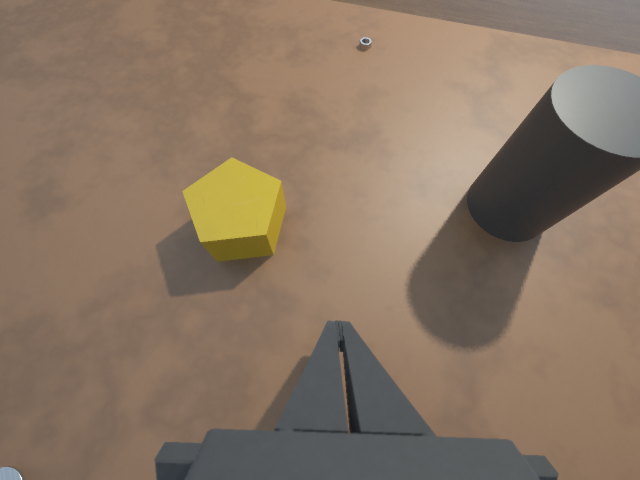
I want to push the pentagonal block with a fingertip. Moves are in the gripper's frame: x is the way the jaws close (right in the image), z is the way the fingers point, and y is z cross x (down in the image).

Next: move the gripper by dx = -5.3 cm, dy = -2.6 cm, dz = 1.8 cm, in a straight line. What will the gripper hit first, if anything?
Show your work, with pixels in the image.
Path of the gripper's tip: (338, 325) to (244, 265)
Height above the table: 1.9 cm to 1.9 cm
Nothing is in the way.
Answer: Nothing

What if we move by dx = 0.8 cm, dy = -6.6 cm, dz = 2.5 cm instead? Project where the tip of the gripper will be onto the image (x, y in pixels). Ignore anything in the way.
(356, 195)

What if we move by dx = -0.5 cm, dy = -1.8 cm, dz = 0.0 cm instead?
(330, 292)
